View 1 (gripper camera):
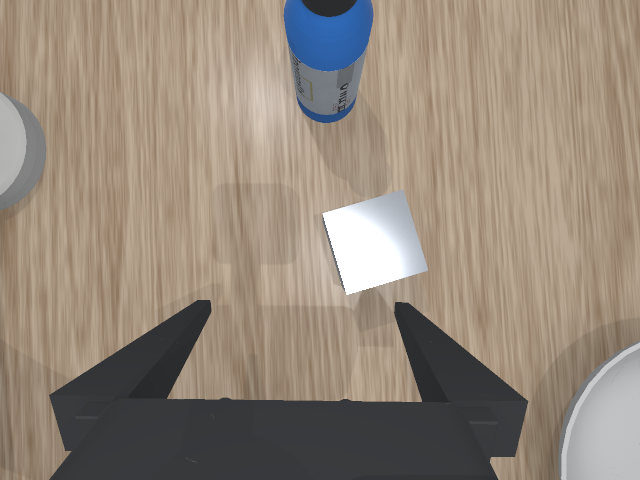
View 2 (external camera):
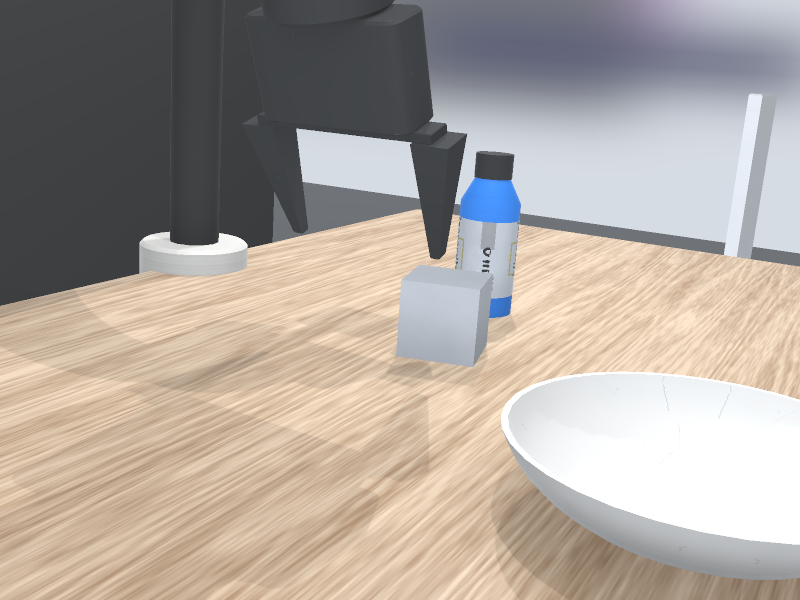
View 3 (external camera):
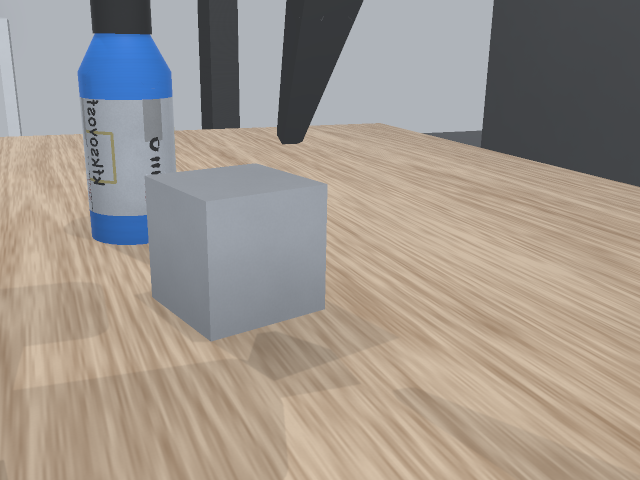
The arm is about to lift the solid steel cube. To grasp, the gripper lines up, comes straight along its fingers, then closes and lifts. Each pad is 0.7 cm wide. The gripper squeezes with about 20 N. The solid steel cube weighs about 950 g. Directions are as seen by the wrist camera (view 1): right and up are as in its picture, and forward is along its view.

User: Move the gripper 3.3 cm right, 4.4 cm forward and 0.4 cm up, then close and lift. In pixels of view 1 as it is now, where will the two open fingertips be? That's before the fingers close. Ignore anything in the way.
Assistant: [283, 286] and [430, 287]

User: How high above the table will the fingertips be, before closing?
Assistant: 2.5 cm

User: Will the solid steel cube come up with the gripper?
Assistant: No

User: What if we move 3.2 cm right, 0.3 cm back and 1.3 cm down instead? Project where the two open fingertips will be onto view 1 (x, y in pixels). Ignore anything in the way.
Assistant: [271, 332] and [457, 334]

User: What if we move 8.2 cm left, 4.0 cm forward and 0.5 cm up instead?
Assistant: [103, 286] and [253, 287]

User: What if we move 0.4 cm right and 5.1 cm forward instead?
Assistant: [241, 291] and [384, 292]

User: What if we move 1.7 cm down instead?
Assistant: [210, 337] and [393, 339]
